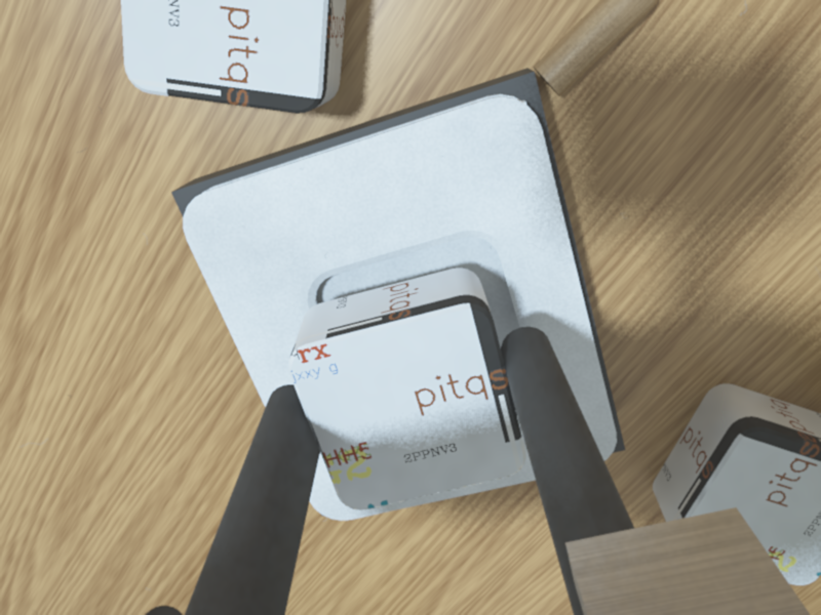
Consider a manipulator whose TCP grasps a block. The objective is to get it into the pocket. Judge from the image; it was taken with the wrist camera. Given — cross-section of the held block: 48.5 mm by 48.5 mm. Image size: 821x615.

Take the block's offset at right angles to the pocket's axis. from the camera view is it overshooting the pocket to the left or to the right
to the left

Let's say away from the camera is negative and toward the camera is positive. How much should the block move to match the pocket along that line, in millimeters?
+5 mm

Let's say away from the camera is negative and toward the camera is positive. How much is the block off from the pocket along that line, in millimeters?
-5 mm

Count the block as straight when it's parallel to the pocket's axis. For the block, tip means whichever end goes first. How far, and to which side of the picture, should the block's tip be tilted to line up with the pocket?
4.8° to the right

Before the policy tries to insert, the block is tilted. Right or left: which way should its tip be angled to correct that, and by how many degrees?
Right, 4.8 degrees

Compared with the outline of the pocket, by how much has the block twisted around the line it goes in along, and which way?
Clockwise, 2.8°.

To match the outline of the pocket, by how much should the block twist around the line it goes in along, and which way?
Anticlockwise, 2.8°.
